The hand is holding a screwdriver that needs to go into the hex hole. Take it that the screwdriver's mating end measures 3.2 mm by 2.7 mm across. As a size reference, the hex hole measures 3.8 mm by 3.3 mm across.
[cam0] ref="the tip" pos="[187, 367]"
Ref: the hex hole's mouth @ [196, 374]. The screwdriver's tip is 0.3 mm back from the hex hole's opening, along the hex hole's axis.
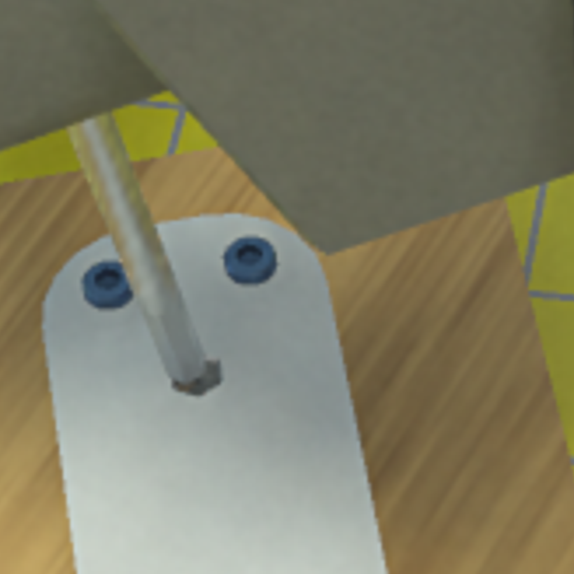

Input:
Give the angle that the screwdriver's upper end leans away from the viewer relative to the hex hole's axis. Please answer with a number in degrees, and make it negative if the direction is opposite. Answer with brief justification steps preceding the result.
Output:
If it were straight, the screwdriver would be seen about 37° from end-on
It's seen about 33° from end-on
Its upper end leans 37 - 33 = 4° toward the viewer, so its tip points away from the viewer
So: -4
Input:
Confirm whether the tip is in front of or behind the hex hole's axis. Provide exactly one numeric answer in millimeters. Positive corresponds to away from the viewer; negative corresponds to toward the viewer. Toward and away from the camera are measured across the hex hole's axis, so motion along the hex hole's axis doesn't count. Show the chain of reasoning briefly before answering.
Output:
Tip at [187, 367], hex hole at [196, 374]
Gap along the axis ≈ 0.3 mm
Pushed straight in, it lands at [187, 369]
Its miss has a component of 6.0 px away from the viewer
Scale that way ≈ 10.9 px/mm
Offset = 6.0 / 10.9 = 0.6 mm
So: 0.6
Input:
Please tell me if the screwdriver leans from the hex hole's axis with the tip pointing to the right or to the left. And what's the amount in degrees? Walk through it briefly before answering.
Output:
Tip at [187, 367]
20 mm back along its center line: [129, 220]
If it were straight, that would be at [154, 197]
The difference has a component of 28.9 px to the left
At about 14.7 px/mm, that's 28.9 / 14.7 = 2.0 mm
Its upper end leans asin(2.0 / 20) = 6° that way, so its tip points to the right
So: Right, 6 deg
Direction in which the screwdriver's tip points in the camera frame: [0.10, 0.48, 0.87]
